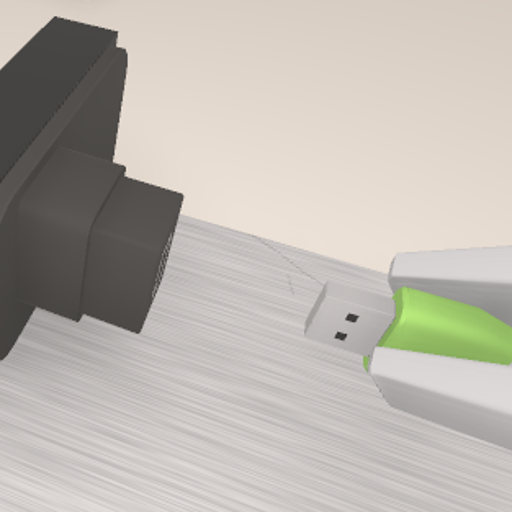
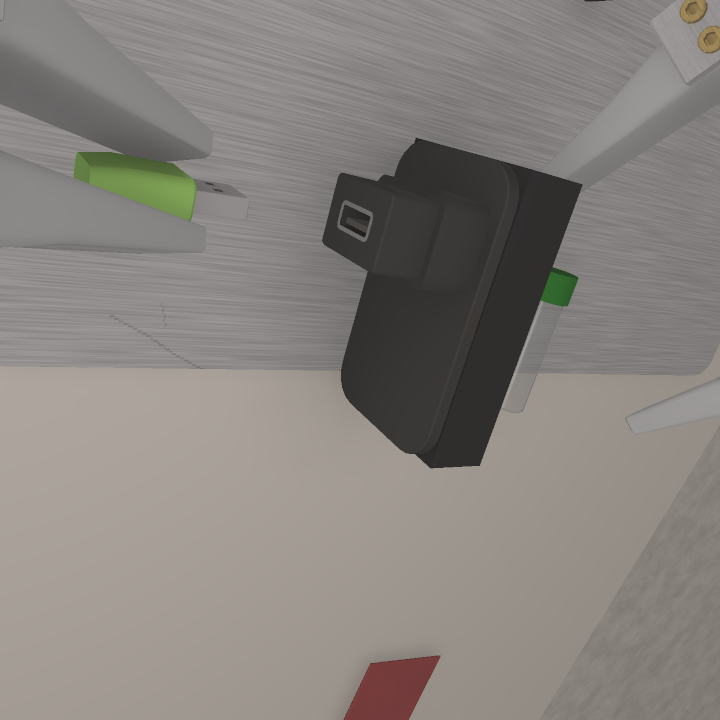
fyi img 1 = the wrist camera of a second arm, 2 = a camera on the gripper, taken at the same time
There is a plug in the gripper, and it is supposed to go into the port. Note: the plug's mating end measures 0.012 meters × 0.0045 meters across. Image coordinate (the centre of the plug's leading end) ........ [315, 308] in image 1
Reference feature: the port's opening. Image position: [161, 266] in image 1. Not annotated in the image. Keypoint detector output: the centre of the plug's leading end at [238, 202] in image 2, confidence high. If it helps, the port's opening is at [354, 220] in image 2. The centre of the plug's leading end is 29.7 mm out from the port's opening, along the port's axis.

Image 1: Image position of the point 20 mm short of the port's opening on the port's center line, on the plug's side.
[260, 299]

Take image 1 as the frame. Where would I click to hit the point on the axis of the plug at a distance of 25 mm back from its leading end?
[458, 352]

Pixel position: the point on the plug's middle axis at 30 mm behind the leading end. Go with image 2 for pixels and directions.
[85, 178]

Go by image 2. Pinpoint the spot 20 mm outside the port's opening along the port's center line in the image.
[277, 205]

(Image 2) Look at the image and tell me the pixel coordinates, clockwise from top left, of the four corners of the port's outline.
[344, 204], [371, 216], [365, 238], [339, 224]

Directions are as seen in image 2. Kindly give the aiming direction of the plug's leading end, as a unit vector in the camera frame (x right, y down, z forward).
[0.83, 0.02, 0.55]

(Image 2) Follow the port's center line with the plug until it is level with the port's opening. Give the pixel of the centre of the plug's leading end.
[357, 224]

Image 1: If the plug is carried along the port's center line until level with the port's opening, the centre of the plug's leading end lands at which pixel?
[163, 258]

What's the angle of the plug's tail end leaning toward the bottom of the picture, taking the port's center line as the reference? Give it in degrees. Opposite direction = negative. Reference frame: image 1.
-1.4

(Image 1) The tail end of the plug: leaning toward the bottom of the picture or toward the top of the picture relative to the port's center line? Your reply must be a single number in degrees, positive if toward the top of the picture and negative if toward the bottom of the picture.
1.4

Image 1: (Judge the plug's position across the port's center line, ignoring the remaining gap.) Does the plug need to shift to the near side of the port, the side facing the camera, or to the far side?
far

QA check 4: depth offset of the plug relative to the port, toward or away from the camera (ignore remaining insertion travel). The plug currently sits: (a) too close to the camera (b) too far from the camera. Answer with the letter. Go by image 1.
a

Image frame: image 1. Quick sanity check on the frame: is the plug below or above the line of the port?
Above

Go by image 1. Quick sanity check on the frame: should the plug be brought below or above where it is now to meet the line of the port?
Below

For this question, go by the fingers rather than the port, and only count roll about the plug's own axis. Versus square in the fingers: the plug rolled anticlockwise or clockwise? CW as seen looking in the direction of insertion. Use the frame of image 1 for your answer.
clockwise

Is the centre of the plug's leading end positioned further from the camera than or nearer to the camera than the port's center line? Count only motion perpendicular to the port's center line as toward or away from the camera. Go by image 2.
nearer

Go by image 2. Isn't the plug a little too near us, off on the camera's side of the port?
Yes
